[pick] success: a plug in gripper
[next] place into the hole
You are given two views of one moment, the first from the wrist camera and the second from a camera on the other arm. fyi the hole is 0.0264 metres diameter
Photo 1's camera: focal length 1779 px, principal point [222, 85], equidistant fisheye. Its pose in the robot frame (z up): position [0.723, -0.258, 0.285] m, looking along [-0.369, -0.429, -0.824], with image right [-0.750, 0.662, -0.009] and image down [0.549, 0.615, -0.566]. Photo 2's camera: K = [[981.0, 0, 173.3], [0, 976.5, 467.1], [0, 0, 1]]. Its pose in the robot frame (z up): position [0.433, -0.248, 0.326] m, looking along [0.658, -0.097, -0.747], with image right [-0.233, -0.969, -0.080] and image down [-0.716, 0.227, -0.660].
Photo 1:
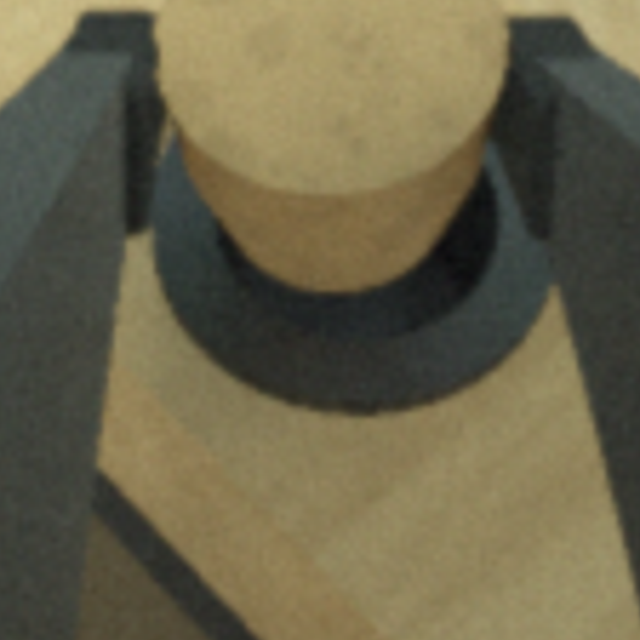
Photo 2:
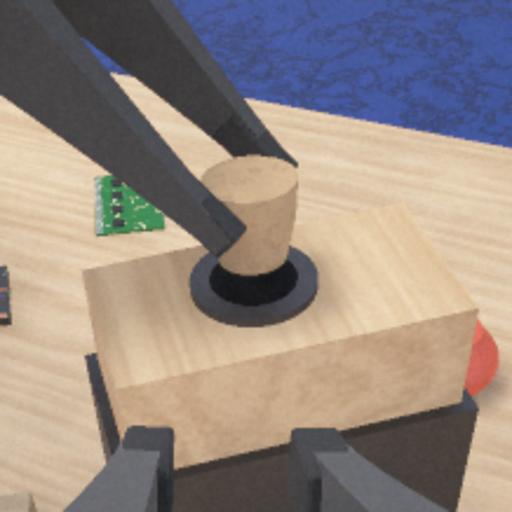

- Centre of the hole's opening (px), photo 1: [357, 212]
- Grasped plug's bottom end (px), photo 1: [336, 189]
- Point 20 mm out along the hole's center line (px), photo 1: [370, 89]
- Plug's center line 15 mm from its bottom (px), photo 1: [332, 102]
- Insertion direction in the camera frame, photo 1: [0.01, 0.57, 0.82]
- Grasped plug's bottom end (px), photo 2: [252, 256]
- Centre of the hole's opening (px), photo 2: [253, 277]
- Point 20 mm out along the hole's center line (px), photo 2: [252, 220]
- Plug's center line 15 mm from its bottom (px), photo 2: [250, 210]
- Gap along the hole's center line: 6.0 mm
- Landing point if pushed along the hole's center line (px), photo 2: [253, 272]
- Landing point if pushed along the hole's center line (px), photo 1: [333, 223]
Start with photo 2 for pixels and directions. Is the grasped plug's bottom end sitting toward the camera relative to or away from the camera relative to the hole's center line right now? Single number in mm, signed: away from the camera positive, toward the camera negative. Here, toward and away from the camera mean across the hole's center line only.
2.5
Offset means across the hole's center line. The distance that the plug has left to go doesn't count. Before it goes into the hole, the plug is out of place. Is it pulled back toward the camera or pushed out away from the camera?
Pushed out
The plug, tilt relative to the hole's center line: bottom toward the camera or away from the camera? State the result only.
Toward
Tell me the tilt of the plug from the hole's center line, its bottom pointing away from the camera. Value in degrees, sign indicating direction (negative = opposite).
-5
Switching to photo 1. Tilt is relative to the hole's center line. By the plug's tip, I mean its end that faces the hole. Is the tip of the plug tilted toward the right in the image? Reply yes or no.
yes
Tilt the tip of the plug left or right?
Left
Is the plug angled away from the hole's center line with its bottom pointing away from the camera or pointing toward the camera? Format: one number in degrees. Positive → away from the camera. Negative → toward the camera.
4
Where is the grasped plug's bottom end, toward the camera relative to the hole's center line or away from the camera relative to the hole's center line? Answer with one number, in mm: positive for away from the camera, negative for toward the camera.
-1.4
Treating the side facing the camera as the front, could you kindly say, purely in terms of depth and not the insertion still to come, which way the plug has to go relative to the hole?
Toward the back
